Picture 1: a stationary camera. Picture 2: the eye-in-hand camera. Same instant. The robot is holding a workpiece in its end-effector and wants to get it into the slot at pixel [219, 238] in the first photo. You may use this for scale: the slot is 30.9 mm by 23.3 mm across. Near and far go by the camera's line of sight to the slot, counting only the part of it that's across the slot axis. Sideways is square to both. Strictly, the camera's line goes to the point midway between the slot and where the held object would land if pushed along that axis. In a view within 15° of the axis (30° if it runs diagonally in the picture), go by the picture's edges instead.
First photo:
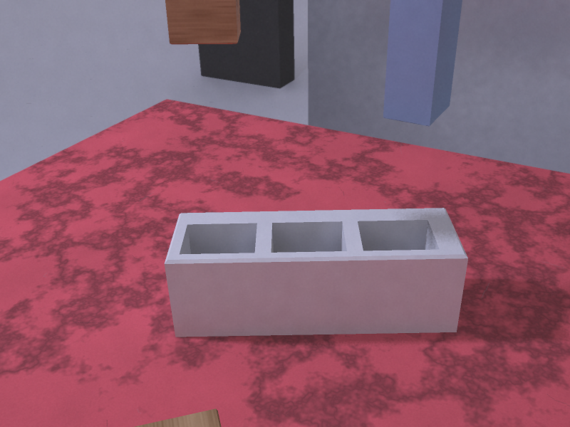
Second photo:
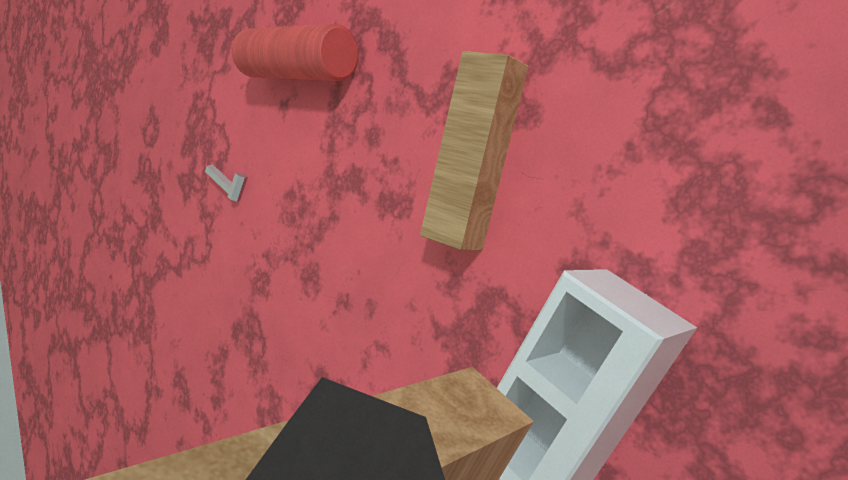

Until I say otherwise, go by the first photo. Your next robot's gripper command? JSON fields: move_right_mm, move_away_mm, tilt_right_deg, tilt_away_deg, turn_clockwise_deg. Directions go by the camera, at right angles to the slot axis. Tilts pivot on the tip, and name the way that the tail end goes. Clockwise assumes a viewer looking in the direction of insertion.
{"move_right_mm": -1.9, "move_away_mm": -17.5, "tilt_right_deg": -1, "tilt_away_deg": -1, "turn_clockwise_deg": 0}
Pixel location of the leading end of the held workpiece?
(206, 38)
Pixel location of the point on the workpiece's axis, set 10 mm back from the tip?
(204, 11)
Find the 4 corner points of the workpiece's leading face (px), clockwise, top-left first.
(178, 34), (239, 33), (236, 43), (171, 44)
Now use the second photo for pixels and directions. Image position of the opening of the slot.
(571, 347)
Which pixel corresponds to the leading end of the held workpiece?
(477, 436)
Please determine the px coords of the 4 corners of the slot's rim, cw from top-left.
(566, 291), (623, 331), (576, 404), (525, 361)
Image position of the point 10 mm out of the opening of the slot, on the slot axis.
(558, 350)
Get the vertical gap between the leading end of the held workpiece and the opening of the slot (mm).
79.5
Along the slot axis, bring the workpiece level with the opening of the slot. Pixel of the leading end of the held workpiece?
(615, 379)
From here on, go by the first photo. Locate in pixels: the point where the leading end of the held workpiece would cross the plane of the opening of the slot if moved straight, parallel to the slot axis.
(222, 216)
